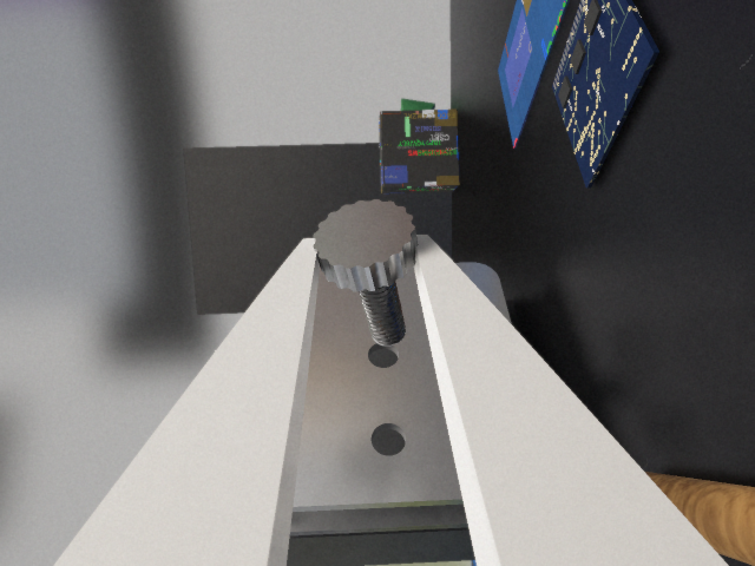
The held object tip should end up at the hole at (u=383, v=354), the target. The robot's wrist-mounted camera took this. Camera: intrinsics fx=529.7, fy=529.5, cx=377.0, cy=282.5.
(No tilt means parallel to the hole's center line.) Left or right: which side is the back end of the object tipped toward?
Left
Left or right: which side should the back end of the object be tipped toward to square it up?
Right
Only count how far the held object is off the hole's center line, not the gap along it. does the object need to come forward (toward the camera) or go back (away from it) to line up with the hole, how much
back, 16 mm
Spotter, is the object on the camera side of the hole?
Yes
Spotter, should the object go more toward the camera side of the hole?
No
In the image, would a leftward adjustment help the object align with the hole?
Yes
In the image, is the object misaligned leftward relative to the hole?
No
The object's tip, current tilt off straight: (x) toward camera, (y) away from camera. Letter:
x
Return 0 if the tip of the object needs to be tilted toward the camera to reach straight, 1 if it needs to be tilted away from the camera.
1
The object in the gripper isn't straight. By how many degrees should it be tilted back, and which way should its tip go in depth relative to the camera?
2°, tip away from the camera
